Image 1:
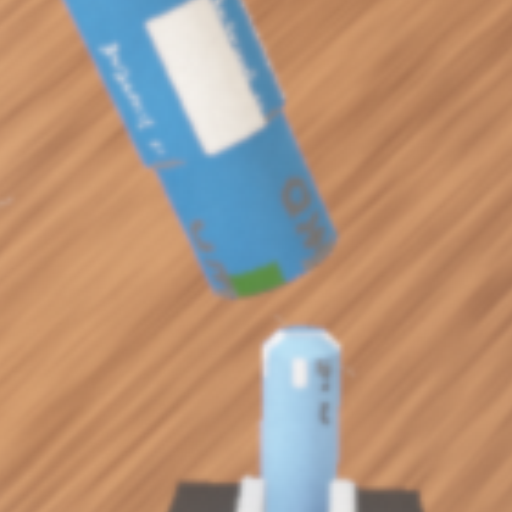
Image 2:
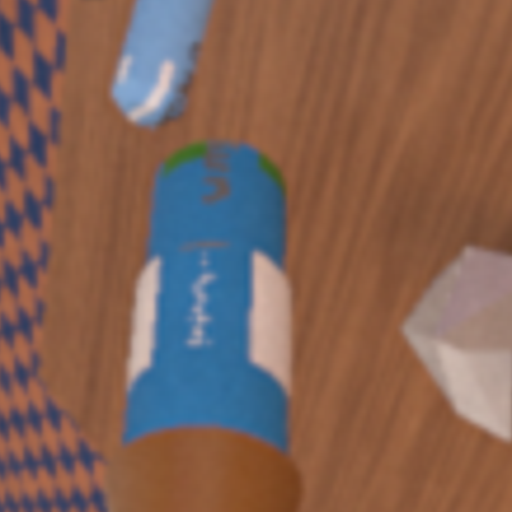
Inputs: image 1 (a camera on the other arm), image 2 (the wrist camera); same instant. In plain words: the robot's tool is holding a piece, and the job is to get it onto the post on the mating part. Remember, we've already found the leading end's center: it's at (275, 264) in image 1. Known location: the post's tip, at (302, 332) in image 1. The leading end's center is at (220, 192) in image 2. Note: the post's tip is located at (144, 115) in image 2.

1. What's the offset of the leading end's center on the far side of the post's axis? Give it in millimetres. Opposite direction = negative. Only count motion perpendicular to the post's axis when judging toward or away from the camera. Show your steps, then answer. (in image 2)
Image 2: leading end at (220, 192), post at (144, 115)
Image 1: leading end at (275, 264), post at (302, 332)
Let g be the gap along the axis, d the offset away from image 2's camera, and s the offset to the right in image 2
s ≈ 9.5 mm
In image 2 it looks 4.8 mm out along the axis: 0.89 g + 0.45 d - 0.02 s = 4.8
In image 1 it looks -2.9 mm across the axis (right is positive): 0.84 d - 0.54 s = -2.9
Solving: g = 4.3 mm, d = 2.7 mm
=> 2.7
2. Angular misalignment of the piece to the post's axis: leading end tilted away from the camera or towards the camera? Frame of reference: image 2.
Away
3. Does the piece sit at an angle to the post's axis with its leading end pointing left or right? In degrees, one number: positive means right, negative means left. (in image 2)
-7
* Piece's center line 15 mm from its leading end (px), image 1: (214, 132)
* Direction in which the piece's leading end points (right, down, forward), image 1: [0.39, 0.84, 0.37]
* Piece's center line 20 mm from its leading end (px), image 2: (212, 337)
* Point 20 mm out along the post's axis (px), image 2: (94, 298)
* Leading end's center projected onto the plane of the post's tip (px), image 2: (229, 155)
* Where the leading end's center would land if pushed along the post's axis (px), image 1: (275, 303)
